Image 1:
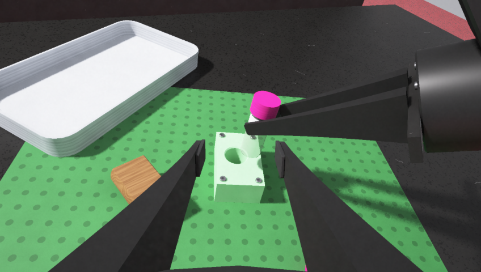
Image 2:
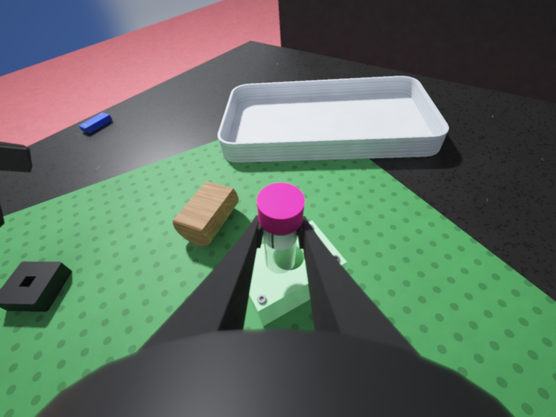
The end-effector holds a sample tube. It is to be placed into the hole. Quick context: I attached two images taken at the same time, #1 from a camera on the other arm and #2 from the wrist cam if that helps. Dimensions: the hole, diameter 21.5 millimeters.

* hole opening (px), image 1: (236, 155)
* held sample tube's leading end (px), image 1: (250, 151)
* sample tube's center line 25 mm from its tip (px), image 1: (256, 130)
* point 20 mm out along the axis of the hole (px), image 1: (239, 140)
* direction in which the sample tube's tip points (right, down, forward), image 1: [-0.22, 0.75, 0.63]
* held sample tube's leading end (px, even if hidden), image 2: (279, 260)
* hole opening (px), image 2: (289, 256)
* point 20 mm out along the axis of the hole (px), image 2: (287, 240)
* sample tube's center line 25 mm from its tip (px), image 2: (280, 239)
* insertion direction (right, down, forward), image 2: [0.07, 0.66, 0.75]
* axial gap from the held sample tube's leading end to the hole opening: 18 mm
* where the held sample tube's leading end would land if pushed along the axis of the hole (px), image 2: (281, 274)
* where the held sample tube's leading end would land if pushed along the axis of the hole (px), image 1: (247, 164)

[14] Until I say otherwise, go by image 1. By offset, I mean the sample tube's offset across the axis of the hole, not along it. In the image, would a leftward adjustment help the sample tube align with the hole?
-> Yes

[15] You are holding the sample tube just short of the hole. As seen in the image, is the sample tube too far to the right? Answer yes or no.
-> Yes

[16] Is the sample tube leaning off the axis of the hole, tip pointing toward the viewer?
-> yes

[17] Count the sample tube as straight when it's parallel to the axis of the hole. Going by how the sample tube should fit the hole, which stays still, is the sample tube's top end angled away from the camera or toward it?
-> The top end is angled 3 degrees away from the camera.

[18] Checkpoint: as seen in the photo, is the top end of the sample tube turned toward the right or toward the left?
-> right

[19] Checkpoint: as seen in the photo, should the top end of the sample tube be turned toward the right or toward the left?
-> left

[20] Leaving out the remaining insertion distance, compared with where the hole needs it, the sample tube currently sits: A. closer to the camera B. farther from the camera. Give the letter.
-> A

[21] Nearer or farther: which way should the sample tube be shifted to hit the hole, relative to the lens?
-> Farther

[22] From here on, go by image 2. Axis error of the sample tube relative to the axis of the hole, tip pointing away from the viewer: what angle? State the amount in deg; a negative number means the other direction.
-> 3

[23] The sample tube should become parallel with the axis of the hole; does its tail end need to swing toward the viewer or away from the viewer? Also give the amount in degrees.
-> 3° away

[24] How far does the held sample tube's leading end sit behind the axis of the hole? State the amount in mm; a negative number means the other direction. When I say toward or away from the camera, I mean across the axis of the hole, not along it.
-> -14

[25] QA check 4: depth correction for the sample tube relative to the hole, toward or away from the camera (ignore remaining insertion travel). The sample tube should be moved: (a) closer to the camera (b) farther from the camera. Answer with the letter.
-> b
